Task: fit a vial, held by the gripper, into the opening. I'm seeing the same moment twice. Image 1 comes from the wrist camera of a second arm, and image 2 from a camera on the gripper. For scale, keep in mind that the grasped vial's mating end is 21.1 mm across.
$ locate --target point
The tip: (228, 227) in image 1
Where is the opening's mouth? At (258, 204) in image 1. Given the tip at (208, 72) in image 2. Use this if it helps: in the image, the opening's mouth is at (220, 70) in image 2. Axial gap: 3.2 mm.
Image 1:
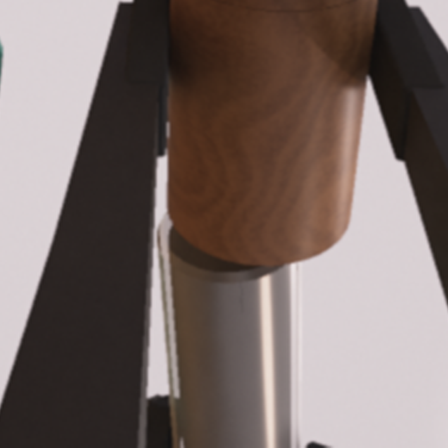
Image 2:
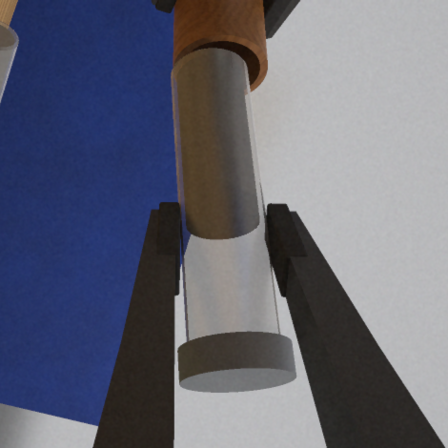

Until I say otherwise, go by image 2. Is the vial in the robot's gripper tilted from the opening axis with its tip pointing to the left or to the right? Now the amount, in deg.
Left, 3°
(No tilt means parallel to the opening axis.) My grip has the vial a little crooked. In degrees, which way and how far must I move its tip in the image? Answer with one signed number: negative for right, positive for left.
-3°
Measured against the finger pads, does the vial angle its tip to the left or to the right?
Left
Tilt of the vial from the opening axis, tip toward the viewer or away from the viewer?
Toward
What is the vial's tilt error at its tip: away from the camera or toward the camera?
The tip is off by 3° toward the camera.
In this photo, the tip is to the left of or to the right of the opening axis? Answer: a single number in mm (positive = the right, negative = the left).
-3.2
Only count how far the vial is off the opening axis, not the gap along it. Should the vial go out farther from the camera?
Yes
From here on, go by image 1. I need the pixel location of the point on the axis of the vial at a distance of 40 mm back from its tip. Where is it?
(235, 417)
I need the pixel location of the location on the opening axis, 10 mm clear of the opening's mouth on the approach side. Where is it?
(254, 257)
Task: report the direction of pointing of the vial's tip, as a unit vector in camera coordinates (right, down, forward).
[-0.05, -0.86, -0.50]
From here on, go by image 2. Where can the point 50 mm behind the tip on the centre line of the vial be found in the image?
(224, 236)
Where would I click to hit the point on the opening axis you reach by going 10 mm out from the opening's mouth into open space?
(221, 98)
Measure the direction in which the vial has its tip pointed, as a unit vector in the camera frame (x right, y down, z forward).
[-0.05, -0.90, 0.43]
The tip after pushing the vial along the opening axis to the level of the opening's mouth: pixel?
(208, 63)
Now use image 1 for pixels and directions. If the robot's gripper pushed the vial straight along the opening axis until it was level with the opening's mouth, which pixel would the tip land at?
(229, 209)
